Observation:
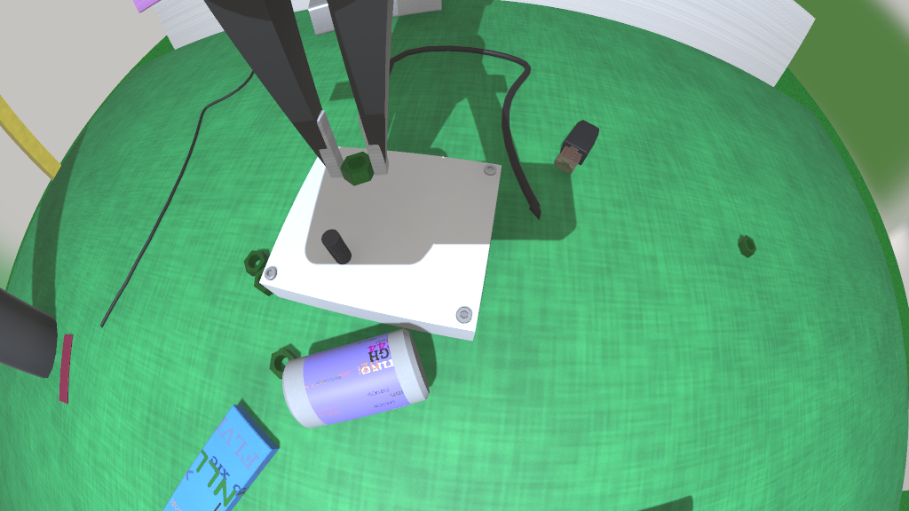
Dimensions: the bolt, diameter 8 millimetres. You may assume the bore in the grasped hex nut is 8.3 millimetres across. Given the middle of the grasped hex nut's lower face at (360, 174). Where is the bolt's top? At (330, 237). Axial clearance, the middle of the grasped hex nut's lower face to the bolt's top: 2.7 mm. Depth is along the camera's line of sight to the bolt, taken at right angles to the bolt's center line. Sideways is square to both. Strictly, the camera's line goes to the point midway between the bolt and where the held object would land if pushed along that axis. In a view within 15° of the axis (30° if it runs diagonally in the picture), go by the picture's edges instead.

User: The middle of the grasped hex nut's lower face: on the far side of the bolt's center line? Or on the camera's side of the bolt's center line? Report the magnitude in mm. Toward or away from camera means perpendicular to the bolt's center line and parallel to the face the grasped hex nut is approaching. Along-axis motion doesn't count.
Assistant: Far side, 20 mm
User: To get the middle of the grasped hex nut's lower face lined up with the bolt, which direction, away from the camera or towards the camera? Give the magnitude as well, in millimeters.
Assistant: Towards, 20 mm
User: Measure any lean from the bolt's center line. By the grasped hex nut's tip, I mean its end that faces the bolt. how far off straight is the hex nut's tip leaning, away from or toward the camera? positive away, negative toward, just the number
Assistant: -6.5°
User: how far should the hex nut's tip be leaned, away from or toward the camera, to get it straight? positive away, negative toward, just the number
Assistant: +6.5°
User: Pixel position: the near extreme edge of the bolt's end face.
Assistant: (333, 244)
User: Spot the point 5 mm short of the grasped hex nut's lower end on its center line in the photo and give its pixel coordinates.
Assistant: (357, 165)
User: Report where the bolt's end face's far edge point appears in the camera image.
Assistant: (327, 230)
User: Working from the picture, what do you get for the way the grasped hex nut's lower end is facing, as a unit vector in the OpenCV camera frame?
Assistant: [0.04, 0.53, 0.85]
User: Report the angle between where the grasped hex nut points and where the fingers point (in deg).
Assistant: 6.8°
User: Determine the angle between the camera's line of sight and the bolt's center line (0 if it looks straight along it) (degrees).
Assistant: 36.1°
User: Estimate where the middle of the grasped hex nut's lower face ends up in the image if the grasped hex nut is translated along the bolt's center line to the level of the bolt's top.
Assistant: (361, 178)
